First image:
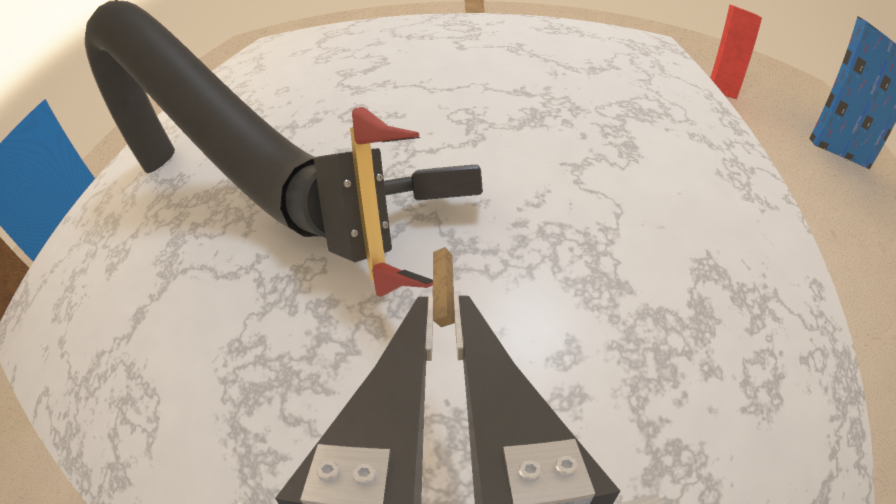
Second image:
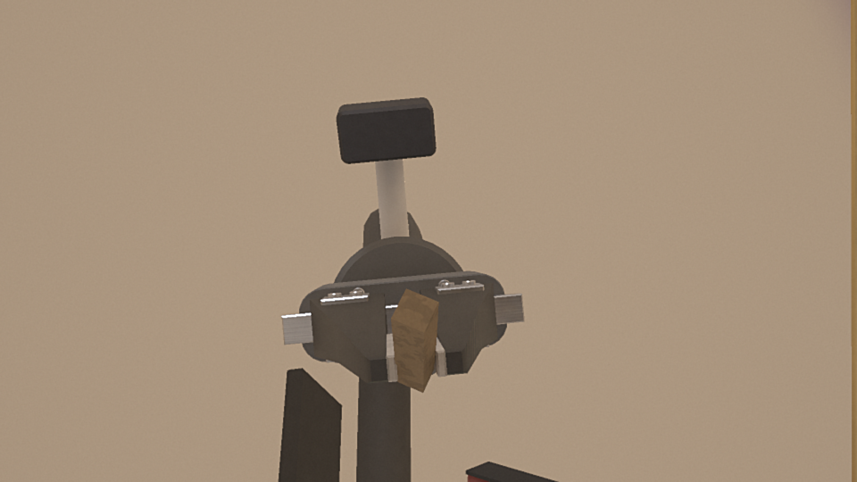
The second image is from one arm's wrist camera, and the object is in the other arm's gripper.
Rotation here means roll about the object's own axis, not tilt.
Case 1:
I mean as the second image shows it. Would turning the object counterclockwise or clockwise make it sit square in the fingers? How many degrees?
counterclockwise, 30°
